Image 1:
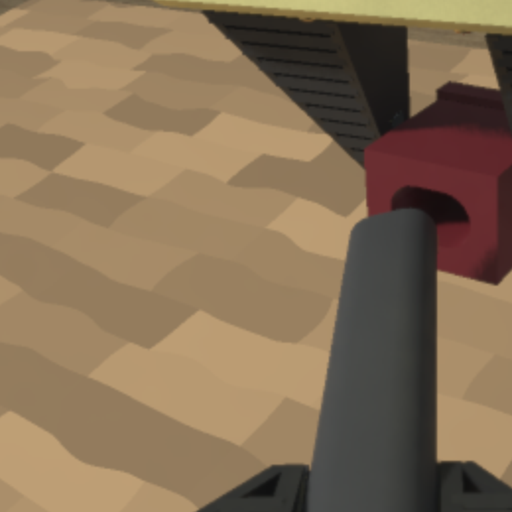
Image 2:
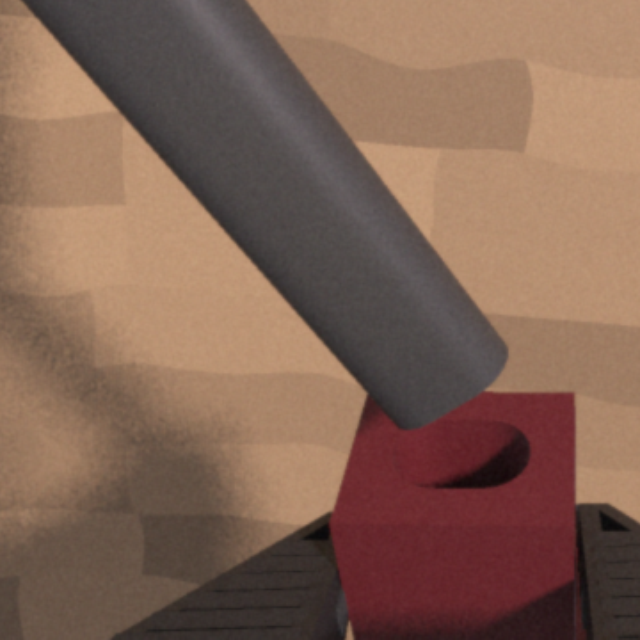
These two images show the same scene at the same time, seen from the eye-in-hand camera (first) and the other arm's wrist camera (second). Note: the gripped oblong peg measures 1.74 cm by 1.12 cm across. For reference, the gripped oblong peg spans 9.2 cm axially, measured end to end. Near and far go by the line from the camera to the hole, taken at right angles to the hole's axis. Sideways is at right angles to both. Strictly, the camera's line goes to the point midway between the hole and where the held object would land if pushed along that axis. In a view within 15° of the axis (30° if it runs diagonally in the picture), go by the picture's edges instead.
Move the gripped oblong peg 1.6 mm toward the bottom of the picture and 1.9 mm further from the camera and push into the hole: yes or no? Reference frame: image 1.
No. Tilt the gripped oblong peg's back end 20° toward the top of the picture and 21° further from the camera, pivoting on its leading end. Twist it 13° clockwise, as seen from its back end. Then make that move, and push it straight in.
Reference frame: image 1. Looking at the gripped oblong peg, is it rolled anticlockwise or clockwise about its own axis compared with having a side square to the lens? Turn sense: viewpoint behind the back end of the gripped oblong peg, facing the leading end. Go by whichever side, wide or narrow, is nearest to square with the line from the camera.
anticlockwise
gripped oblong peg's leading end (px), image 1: x=393, y=237
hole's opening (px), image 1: x=429, y=216
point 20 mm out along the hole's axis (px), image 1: x=379, y=260
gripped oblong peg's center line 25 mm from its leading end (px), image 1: x=387, y=306
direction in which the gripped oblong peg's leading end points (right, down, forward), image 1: [-0.01, -0.37, 0.93]
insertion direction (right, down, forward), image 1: [0.47, -0.34, 0.82]
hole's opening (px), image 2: x=461, y=452
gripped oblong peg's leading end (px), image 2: x=450, y=383
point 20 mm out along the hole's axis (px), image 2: x=451, y=338
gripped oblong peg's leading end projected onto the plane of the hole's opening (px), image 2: x=458, y=466
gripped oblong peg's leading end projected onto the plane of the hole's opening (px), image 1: x=430, y=206
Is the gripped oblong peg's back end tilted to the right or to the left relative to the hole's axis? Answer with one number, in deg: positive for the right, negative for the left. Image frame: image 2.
-28
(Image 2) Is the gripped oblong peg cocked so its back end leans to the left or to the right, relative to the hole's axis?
left
